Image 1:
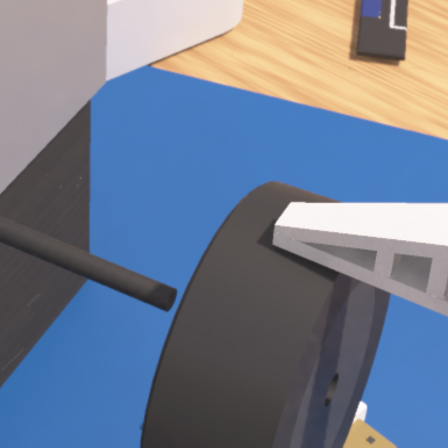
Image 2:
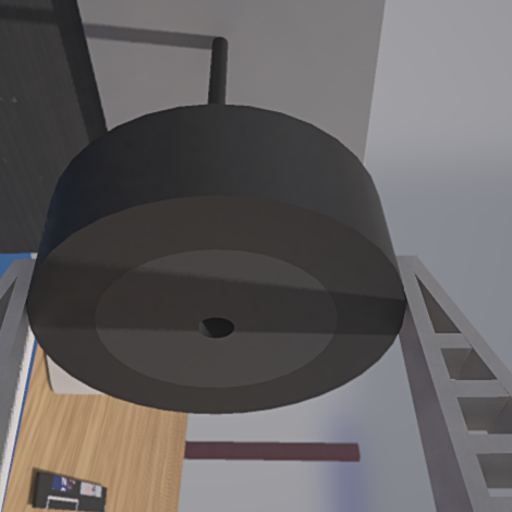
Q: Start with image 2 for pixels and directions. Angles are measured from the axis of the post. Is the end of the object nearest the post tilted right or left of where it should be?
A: left
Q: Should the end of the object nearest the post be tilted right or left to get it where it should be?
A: right
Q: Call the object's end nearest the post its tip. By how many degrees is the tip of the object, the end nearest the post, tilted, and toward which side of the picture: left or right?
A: 3° to the left
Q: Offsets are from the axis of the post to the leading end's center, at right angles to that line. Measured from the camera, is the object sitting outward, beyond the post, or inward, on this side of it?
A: Inward
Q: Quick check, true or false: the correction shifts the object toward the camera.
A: False
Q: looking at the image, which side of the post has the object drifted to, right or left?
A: right
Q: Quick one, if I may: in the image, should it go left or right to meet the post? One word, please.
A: left
